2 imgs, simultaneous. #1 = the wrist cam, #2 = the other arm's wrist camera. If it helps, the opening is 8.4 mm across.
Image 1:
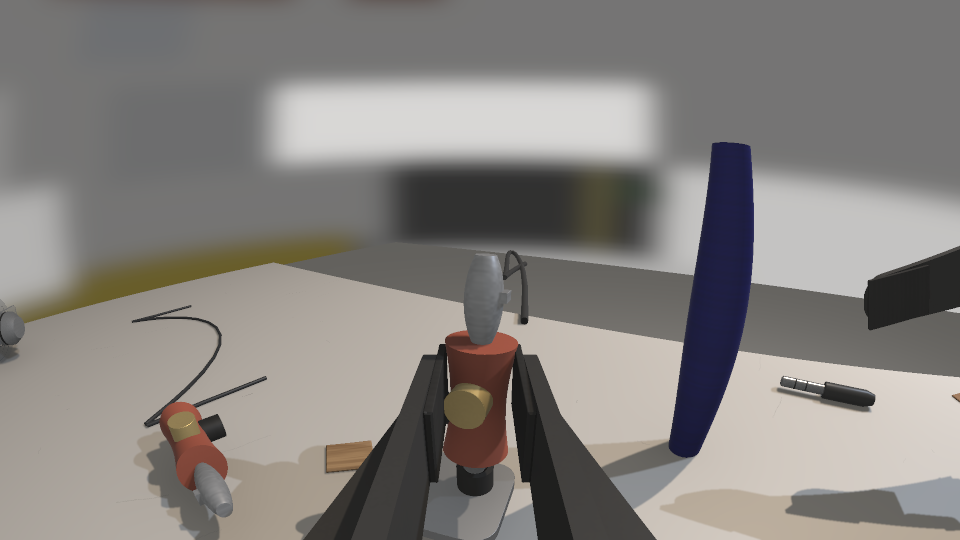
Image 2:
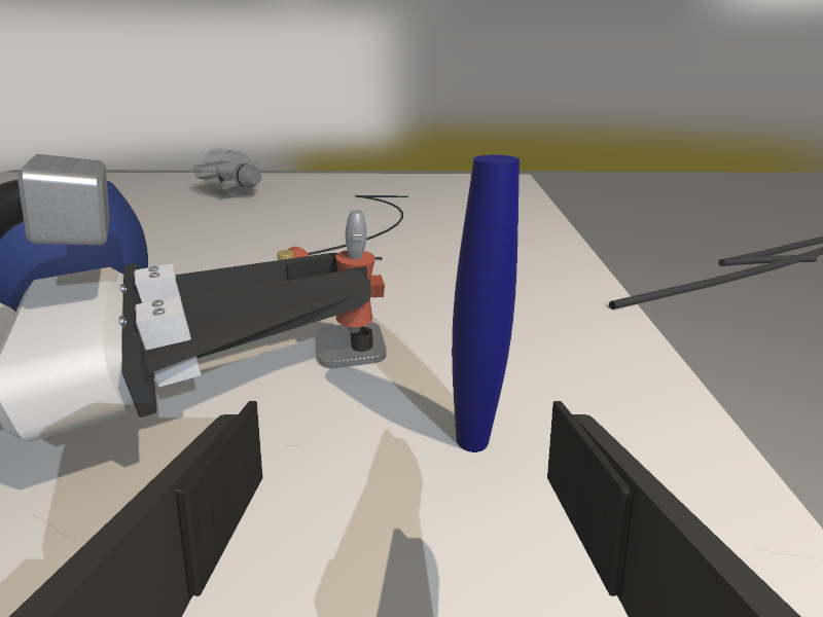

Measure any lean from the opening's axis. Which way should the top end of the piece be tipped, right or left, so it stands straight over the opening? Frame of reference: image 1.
It should be tipped left.
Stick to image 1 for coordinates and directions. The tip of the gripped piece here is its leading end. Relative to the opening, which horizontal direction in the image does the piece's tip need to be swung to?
Right
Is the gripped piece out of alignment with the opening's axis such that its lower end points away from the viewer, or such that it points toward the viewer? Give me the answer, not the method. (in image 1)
Toward
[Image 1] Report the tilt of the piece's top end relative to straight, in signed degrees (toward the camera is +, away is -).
-4°
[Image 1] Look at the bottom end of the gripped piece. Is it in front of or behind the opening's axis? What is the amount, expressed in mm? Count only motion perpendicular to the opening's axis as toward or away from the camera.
4.3 mm in front
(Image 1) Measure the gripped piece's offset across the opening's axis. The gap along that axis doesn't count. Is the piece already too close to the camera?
Yes
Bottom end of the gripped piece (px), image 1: (474, 467)
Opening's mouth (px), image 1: (475, 465)
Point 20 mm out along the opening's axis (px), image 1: (474, 419)
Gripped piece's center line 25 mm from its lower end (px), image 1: (478, 404)
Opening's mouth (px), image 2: (361, 332)
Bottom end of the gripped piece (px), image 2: (354, 329)
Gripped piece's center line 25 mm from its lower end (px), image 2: (354, 291)
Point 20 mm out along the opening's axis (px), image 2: (359, 302)
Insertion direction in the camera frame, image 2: [0.01, 0.87, 0.49]
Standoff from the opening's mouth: 2.9 mm
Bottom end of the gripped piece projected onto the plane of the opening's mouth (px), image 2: (354, 334)
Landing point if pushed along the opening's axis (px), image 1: (474, 473)
